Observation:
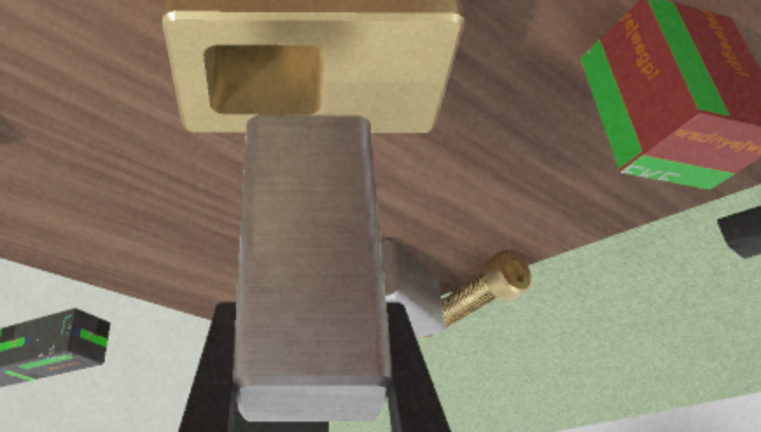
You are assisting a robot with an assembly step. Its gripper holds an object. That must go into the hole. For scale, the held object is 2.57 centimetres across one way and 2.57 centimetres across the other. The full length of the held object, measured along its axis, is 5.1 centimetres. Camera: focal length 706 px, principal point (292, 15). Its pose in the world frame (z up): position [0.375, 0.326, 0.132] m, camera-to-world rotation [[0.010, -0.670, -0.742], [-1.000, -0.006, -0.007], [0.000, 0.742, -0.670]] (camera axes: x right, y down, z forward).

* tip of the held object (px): (307, 144)
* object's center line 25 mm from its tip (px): (309, 256)
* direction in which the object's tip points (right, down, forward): [0.00, -0.74, 0.67]
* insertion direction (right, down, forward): [0.00, -0.74, 0.67]
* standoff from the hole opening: 1.77 cm
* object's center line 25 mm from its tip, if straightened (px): (309, 256)
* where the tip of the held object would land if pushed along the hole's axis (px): (306, 79)

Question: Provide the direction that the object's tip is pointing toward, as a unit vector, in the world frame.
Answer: [0.00, 0.00, -1.00]

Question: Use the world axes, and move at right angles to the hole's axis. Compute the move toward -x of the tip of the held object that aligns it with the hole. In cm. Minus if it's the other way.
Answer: +0.10

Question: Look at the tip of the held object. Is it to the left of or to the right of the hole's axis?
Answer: right

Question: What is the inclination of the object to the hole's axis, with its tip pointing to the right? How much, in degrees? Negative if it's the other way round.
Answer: 0

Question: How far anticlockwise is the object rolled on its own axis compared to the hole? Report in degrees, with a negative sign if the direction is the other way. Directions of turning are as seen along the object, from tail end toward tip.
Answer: +1
